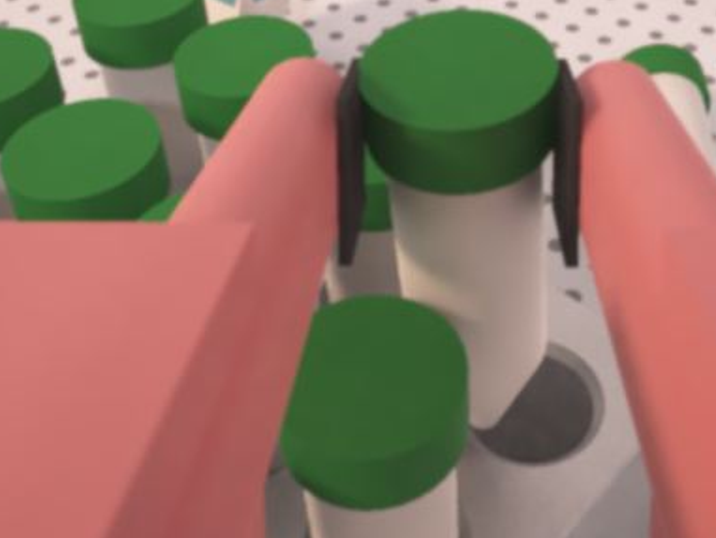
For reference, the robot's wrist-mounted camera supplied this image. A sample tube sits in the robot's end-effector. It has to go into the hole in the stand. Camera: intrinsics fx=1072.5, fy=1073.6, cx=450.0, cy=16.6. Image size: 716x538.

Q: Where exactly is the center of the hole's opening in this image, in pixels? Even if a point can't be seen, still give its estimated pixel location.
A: (529, 398)
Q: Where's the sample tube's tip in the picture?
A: (483, 414)
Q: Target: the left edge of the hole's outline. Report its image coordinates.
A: (464, 397)
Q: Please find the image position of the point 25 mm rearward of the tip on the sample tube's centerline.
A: (476, 323)
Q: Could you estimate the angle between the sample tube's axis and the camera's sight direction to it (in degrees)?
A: 35
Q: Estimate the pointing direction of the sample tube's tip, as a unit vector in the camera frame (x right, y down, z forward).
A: [0.06, 0.83, 0.56]
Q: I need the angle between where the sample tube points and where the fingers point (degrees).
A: 68
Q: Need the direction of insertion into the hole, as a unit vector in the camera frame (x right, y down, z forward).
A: [0.02, 0.83, 0.56]
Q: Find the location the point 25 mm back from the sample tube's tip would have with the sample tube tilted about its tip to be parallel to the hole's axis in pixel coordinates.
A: (482, 322)
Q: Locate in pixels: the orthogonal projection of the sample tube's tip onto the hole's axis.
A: (529, 394)
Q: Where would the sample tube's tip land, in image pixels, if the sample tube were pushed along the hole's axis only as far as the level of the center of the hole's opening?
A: (483, 418)
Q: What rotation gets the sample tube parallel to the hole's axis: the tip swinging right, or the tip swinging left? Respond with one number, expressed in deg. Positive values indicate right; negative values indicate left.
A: -2
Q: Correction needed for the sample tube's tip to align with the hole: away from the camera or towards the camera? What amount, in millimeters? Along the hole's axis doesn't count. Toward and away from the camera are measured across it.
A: 4.6 mm away
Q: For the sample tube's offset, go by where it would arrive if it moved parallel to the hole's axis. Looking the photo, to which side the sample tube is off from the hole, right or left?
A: Left
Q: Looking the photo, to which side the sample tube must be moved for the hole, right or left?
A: Right
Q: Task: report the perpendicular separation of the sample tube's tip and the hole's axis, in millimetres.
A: 9.6
